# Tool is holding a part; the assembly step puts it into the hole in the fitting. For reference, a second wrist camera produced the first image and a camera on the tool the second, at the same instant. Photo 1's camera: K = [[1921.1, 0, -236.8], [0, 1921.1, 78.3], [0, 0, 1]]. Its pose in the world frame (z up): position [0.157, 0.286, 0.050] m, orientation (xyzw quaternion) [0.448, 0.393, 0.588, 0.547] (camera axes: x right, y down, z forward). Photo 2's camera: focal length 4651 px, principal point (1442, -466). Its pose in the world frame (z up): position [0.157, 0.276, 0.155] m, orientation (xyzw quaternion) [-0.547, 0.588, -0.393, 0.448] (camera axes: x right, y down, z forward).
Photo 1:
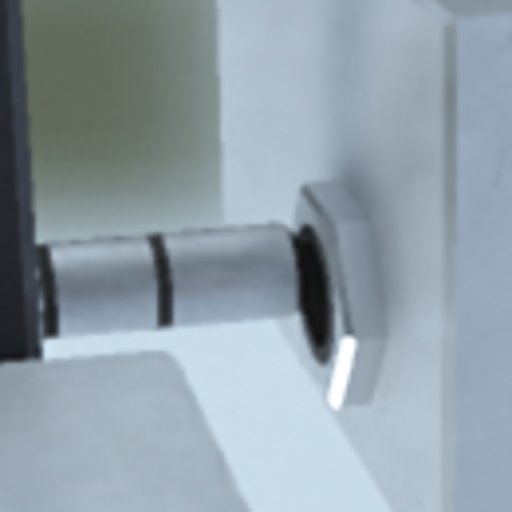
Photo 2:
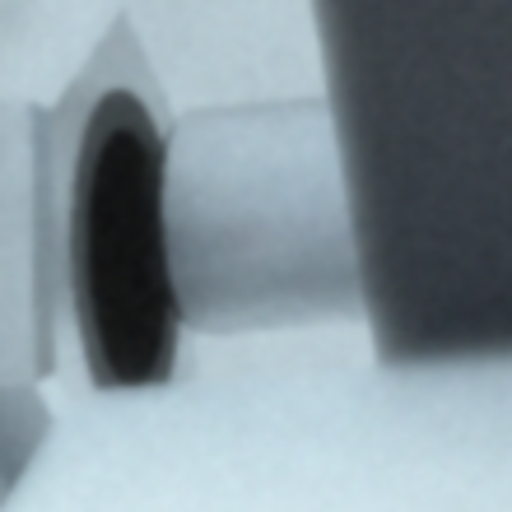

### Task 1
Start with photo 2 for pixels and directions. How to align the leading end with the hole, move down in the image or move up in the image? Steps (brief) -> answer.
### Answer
Leading end at (165, 224), hole at (127, 257)
Gap along the axis ≈ 0.2 mm
Pushed straight in, it lands at (160, 225)
Its miss has a component of 29.5 px up in the image
Scale that way ≈ 36.6 px/mm
Offset = 29.5 / 36.6 = 0.8 mm
Answer: Down
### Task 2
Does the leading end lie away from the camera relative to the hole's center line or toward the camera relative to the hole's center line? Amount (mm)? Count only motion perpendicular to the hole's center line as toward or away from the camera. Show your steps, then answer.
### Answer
Photo 2: leading end at (165, 224), hole at (127, 257)
Photo 1: leading end at (299, 268), hole at (314, 294)
Let g be the gap along the axis, d the offset away from photo 2's camera, and s the offset downward in photo 2
s ≈ -0.8 mm
In photo 2 it looks 1.1 mm out along the axis: 0.95 g + 0.31 d = 1.1
In photo 1 it looks -1.7 mm across the axis (down is positive): -0.75 d - 0.66 s = -1.7
Solving: g = 0.2 mm, d = 3.0 mm
Answer: 3.0 mm away
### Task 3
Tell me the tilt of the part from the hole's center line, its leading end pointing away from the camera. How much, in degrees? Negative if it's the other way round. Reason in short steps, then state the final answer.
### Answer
If it were straight, the part would be seen about 73° from end-on
It's seen about 73° from end-on
Its back end leans 73 - 73 = 0°
Answer: 0
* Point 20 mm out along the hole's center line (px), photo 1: (7, 321)
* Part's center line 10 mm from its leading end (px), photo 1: (148, 282)
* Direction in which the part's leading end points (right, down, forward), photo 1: [1.00, -0.09, -0.03]
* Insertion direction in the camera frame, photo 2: [-1.00, 0.09, 0.03]
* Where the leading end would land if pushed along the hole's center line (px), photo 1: (301, 268)
